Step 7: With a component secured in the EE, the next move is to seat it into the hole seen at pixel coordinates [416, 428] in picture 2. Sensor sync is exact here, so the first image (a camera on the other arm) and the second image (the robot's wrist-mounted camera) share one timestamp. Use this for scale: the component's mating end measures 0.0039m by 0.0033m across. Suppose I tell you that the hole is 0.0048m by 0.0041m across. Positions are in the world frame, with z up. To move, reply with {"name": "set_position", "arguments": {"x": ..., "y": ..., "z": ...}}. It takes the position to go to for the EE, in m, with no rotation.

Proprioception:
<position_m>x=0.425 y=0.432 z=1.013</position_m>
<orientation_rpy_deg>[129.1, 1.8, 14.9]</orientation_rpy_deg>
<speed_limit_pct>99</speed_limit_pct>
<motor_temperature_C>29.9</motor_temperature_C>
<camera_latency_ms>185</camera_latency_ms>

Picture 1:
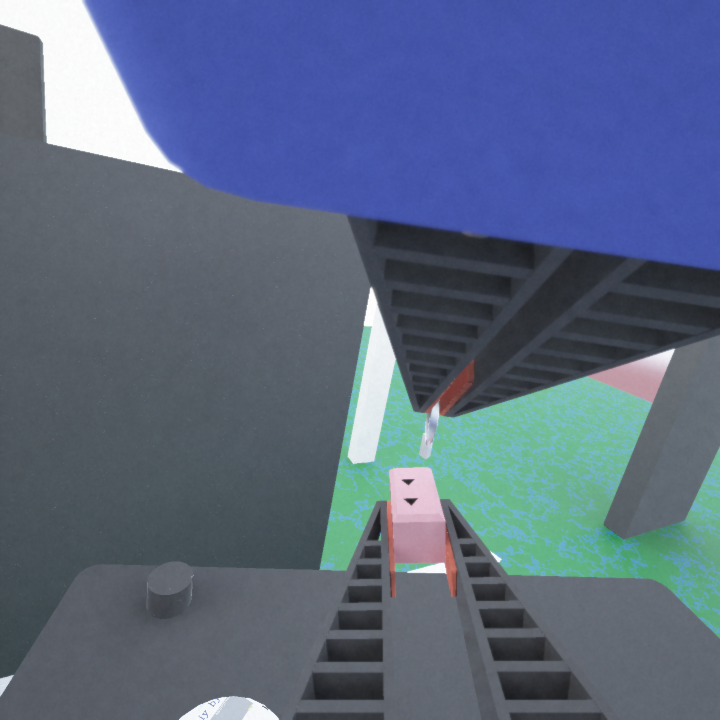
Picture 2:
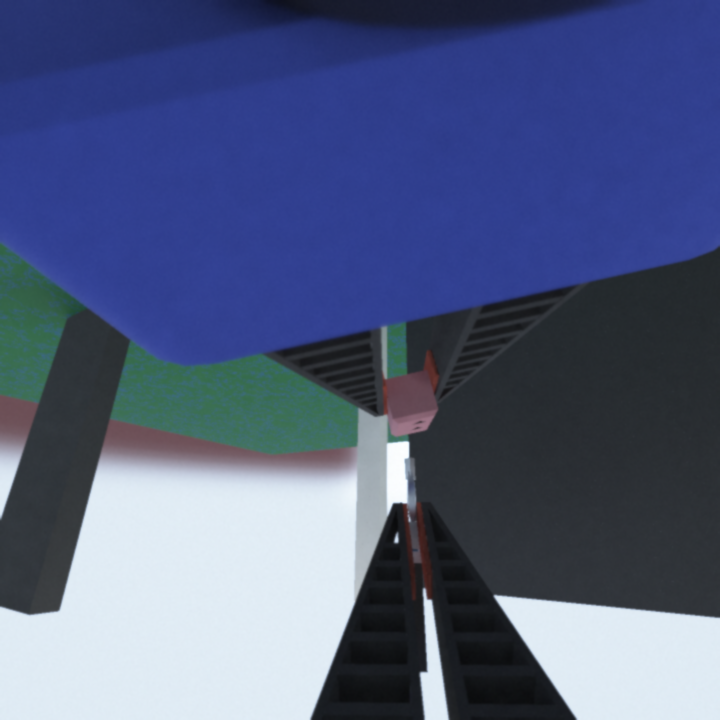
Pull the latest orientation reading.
[129.1, 1.8, 14.9]
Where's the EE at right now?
x=0.425 y=0.432 z=1.013
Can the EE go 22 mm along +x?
{"name": "set_position", "arguments": {"x": 0.447, "y": 0.432, "z": 1.013}}
